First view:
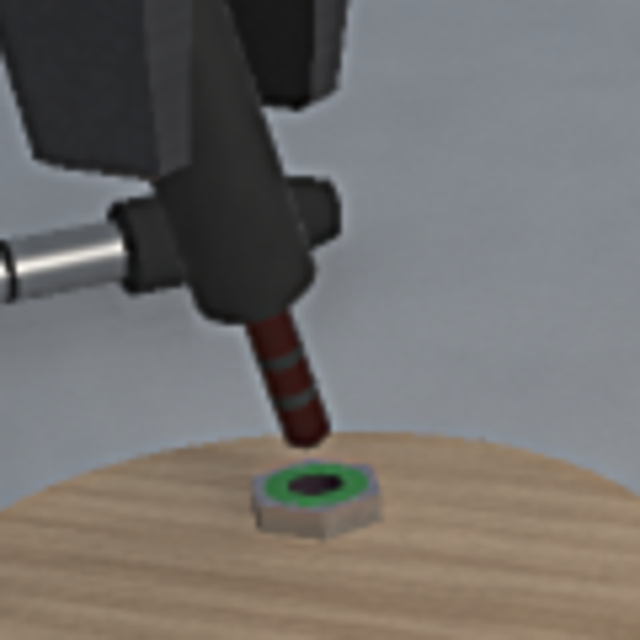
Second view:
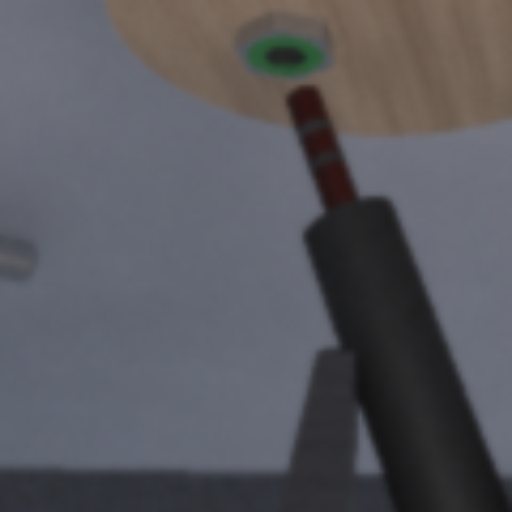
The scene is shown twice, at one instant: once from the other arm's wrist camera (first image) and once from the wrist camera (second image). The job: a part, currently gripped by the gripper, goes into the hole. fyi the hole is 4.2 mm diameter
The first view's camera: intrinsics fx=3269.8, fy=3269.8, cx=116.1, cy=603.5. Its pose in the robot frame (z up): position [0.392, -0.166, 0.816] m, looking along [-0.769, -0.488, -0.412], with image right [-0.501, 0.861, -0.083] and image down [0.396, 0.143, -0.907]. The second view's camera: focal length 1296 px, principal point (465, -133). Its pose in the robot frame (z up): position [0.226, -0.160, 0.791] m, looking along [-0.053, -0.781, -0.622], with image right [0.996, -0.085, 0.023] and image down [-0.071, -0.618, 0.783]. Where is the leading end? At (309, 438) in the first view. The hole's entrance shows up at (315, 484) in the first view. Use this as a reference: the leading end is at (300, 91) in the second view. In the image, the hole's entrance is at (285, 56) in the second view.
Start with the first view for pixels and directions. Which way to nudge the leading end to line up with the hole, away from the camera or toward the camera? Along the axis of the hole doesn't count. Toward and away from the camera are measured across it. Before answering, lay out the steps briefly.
The first view: leading end at (309, 438), hole at (315, 484)
The second view: leading end at (300, 91), hole at (285, 56)
Let g be the gap along the axis, d the offset away from the first view's camera, and s the offset to the right in the first view
s ≈ -0.2 mm
In the first view it looks 3.3 mm out along the axis: 0.92 g + 0.38 d = 3.3
In the second view it looks 1.7 mm across the axis (right is positive): -0.75 d - 0.66 s = 1.7
Solving: g = 4.5 mm, d = -2.1 mm
Answer: Away

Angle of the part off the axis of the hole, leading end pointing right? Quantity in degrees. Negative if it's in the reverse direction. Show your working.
Leading end at (309, 438)
20 mm back along its center line: (230, 214)
If it were straight, that would be at (292, 165)
The difference has a component of 64.6 px left
At about 14.83 px/mm, that's 64.6 / 14.83 = 4.4 mm
Its tail end leans asin(4.4 / 20) = 13° that way, so its leading end points right
Answer: 13

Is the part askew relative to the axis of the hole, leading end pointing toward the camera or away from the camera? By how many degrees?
17 degrees away

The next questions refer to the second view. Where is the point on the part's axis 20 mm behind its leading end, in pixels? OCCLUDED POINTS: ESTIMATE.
(370, 282)

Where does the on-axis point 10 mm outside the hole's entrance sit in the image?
(278, 149)

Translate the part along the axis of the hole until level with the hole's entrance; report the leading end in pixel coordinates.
(303, 51)

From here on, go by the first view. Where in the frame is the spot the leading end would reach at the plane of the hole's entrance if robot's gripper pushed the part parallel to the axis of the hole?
(313, 496)
